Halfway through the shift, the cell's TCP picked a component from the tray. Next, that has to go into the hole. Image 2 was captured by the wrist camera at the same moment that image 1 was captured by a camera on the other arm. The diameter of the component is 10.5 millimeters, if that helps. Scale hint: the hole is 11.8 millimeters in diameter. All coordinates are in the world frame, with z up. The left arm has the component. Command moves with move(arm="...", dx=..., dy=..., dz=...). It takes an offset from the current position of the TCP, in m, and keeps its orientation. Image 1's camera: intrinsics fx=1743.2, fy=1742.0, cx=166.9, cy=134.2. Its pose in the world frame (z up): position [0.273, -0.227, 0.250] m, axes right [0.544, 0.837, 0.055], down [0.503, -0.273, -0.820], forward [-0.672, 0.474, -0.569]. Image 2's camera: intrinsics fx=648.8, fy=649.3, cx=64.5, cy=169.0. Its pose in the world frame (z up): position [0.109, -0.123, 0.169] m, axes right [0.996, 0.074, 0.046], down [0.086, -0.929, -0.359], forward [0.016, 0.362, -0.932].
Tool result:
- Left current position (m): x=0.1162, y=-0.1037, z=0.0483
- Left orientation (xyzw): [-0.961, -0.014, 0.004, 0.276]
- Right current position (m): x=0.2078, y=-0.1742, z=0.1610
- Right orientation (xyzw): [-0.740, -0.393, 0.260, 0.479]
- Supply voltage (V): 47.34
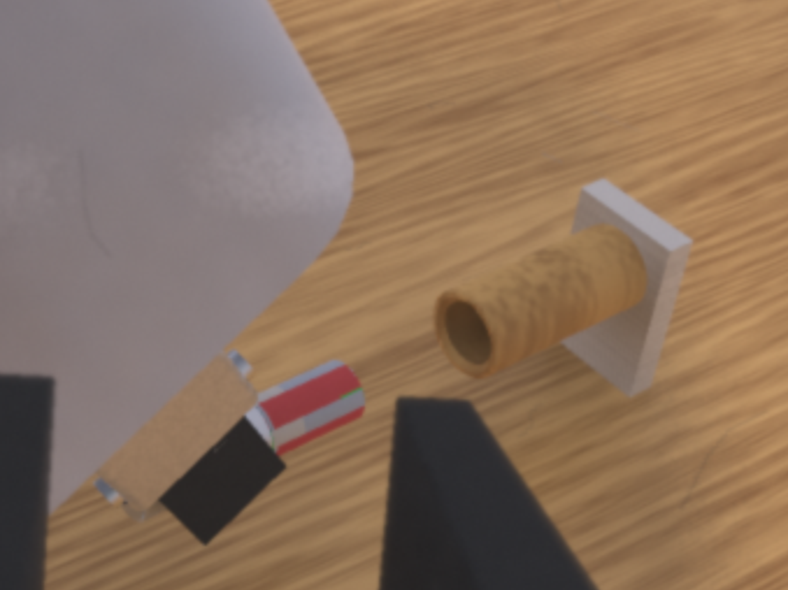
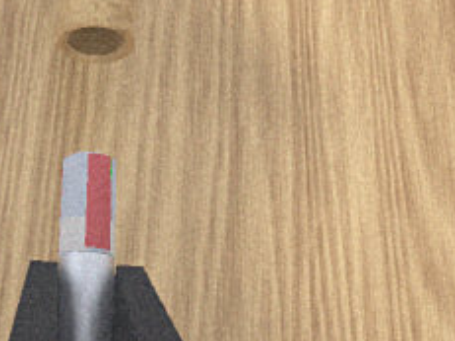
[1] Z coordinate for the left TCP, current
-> 0.0483
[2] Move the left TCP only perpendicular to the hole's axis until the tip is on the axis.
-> move(arm="left", dx=0.0003, dy=0.0000, dz=0.0002)
